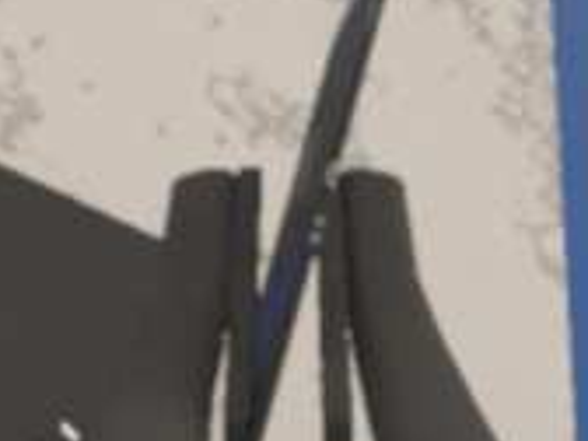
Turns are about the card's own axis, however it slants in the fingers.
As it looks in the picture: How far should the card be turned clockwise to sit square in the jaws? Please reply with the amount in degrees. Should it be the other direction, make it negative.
-16
